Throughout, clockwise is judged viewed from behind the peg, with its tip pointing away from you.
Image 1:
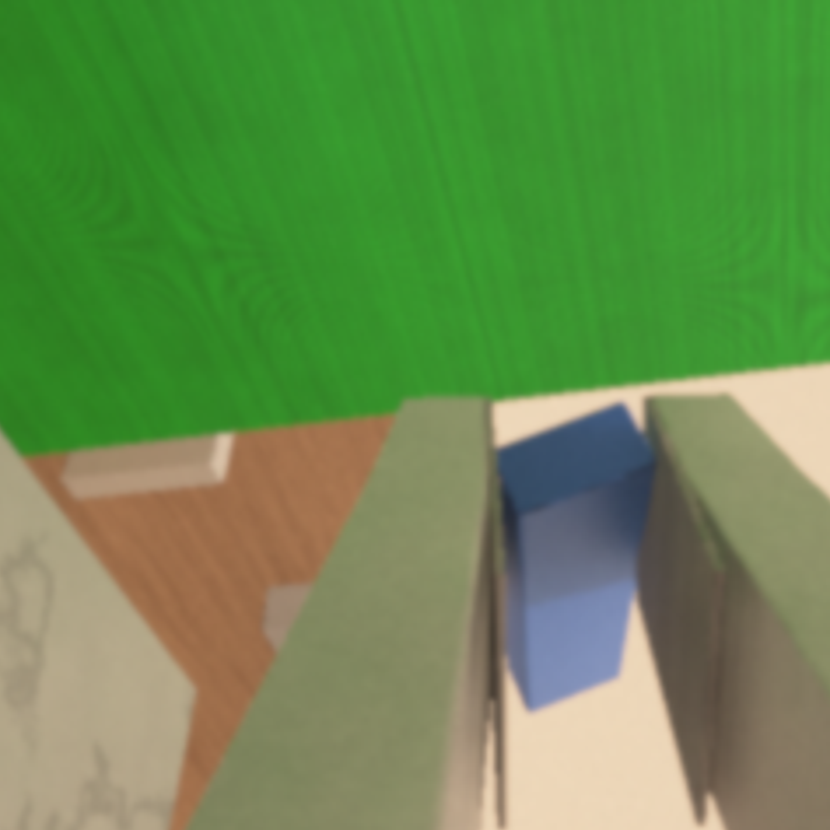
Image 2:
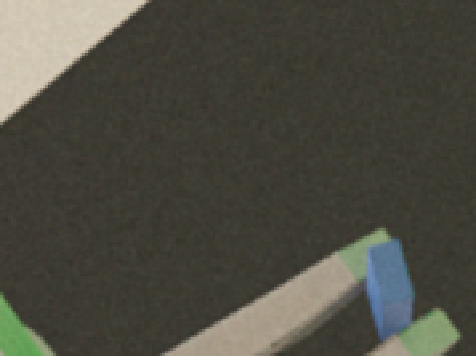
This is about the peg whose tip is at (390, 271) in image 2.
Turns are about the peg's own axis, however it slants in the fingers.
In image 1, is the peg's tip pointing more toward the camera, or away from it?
Away
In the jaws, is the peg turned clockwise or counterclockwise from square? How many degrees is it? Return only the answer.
21 degrees counterclockwise
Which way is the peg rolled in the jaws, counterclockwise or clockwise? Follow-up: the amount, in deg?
21 degrees counterclockwise
